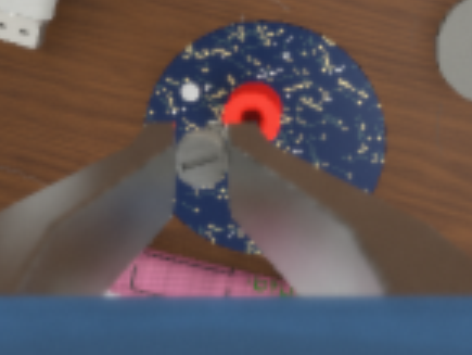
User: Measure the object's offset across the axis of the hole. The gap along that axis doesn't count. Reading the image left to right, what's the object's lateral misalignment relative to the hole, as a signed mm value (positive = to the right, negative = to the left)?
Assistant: -4.8 mm
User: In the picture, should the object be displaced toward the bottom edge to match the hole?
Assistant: Yes
